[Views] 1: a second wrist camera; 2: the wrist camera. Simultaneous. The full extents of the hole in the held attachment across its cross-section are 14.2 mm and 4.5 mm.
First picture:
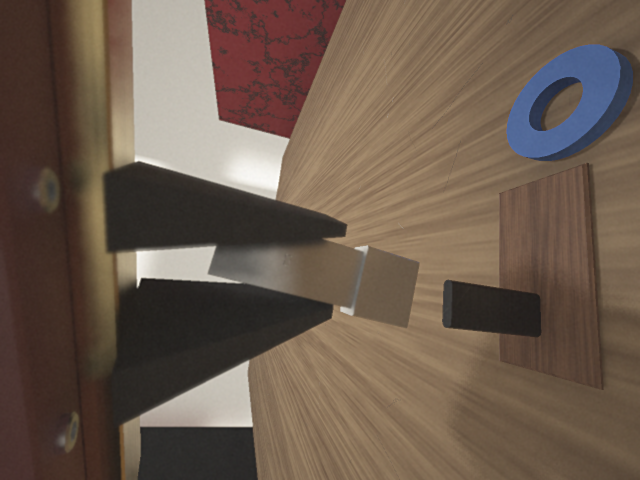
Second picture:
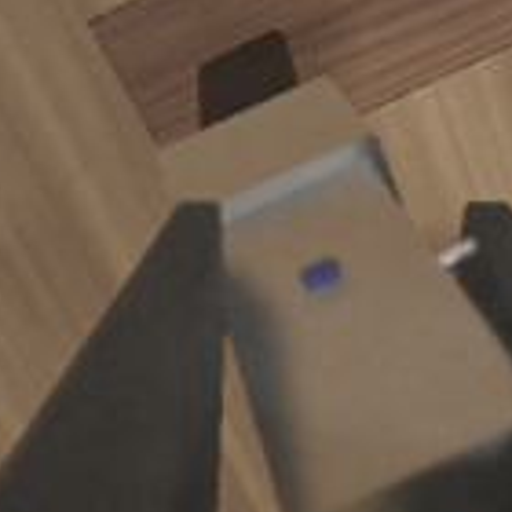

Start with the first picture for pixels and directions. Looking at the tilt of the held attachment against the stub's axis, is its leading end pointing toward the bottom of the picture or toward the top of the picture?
down
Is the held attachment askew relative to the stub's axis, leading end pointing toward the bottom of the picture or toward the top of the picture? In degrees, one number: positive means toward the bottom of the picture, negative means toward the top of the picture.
+6.5
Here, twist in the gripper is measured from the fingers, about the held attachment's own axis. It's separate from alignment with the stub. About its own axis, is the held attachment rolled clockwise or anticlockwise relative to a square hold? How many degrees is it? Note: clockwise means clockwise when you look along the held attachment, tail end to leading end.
anticlockwise, 21.5 degrees
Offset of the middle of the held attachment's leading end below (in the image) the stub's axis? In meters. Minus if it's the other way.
-0.0012
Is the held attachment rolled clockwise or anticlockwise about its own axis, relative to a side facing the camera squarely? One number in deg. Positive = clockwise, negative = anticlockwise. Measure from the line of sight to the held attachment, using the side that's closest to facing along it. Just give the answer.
-4.0
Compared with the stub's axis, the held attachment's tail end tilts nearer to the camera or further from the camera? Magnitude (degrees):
nearer, 2.0 degrees
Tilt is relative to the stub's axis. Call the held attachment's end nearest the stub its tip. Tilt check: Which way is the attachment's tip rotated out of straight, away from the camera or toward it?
The tip is rotated 2.0° away from the camera.
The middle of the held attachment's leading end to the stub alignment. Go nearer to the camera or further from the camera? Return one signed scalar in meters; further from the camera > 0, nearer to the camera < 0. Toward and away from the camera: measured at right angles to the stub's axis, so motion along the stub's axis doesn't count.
-0.0042
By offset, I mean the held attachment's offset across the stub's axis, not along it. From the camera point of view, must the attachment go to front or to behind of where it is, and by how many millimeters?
To front, 4.2 mm
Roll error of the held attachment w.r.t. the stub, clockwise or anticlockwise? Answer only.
clockwise
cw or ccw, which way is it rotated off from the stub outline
cw
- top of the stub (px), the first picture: (447, 303)
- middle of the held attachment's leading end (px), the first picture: (405, 293)
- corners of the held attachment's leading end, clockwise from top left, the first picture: (402, 262), (420, 261), (408, 329), (390, 323)
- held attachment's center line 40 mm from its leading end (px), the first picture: (267, 255)
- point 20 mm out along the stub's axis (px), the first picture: (382, 294)
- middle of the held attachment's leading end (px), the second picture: (257, 149)
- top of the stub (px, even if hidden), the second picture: (256, 148)
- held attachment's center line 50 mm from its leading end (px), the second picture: (422, 481)
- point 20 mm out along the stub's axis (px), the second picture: (270, 231)
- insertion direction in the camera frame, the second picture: [-0.09, -0.44, 0.89]
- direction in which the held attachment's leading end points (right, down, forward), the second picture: [-0.21, -0.42, 0.88]
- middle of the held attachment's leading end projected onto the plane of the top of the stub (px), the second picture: (251, 110)
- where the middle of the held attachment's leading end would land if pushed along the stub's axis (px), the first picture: (437, 297)
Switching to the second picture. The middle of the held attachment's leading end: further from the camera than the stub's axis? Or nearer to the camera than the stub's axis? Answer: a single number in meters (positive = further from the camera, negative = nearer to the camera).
-0.0043
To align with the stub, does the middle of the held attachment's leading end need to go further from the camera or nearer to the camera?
further
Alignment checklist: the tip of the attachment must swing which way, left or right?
right
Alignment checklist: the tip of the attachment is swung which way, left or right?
left
